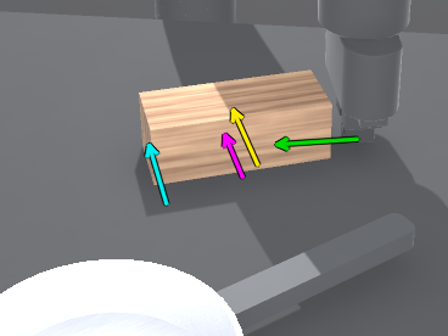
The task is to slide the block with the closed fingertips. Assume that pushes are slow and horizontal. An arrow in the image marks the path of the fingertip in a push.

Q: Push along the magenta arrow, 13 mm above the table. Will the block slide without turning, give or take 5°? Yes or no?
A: No
